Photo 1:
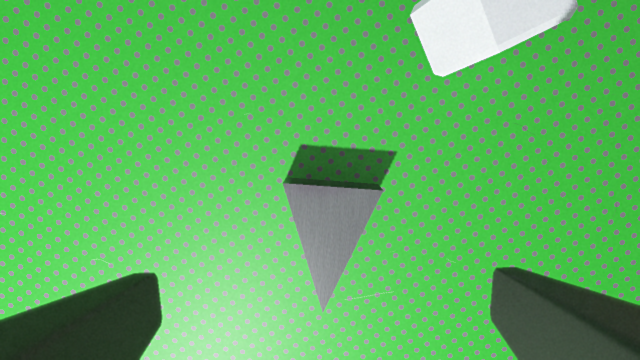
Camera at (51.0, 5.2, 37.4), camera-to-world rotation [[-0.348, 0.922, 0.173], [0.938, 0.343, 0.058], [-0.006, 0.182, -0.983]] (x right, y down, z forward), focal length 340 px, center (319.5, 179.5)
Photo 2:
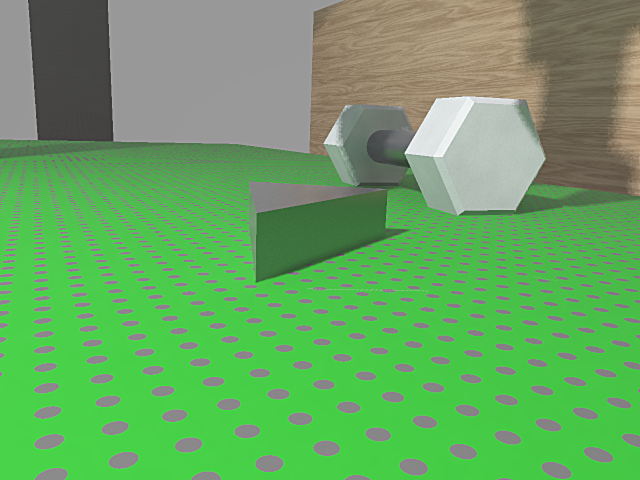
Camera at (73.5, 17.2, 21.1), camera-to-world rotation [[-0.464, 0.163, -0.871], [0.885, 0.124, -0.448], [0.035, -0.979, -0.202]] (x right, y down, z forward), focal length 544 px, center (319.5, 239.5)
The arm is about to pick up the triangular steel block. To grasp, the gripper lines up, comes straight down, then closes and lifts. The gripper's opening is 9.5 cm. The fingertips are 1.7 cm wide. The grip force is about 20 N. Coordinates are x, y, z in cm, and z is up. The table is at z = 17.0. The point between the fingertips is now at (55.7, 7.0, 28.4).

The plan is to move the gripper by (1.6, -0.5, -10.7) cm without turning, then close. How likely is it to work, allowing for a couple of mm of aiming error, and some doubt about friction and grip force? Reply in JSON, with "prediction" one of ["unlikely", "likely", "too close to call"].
{"prediction": "likely"}

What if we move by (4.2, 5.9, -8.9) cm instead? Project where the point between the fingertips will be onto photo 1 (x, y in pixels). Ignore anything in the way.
(394, 311)

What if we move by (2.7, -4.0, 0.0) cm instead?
(164, 331)

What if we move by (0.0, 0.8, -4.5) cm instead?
(341, 246)

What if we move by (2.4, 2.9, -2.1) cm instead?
(376, 350)
